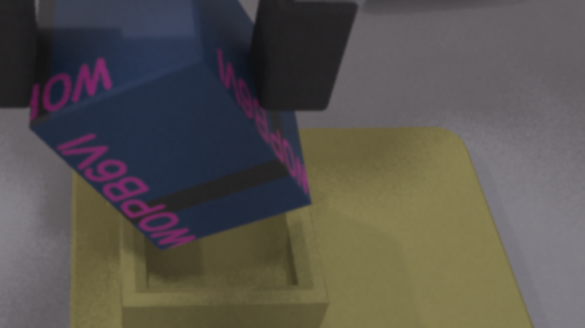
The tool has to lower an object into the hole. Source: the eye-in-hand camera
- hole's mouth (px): [216, 216]
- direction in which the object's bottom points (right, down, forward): [0.50, 0.56, 0.66]
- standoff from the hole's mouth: 16.2 mm
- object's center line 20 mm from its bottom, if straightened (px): [243, 72]
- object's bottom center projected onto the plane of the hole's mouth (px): [217, 222]

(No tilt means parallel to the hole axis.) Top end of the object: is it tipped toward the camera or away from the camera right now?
toward

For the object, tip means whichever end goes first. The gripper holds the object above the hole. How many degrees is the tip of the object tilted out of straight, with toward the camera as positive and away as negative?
-8.2°

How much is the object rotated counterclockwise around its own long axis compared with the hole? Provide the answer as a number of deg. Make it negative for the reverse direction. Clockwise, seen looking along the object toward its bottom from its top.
-1.3

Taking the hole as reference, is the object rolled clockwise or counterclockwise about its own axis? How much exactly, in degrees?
1.3° clockwise

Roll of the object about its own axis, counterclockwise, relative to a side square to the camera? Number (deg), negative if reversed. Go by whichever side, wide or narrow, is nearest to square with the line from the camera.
-26.7

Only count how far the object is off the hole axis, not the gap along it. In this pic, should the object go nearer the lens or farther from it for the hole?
Farther

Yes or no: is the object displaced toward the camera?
Yes

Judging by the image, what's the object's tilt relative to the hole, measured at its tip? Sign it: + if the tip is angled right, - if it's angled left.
29.9°

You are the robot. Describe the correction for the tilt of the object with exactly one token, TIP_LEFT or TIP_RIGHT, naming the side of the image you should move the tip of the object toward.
TIP_LEFT
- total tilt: 30.9°
